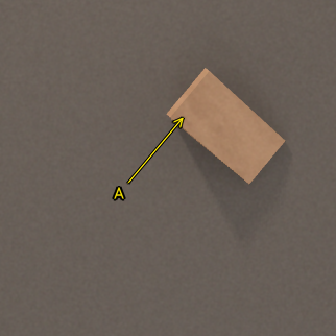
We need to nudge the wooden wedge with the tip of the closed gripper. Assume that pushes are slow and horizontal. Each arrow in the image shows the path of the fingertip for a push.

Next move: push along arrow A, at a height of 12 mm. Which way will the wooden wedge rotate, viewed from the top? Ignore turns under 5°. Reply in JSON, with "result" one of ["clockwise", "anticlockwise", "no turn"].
{"result": "clockwise"}
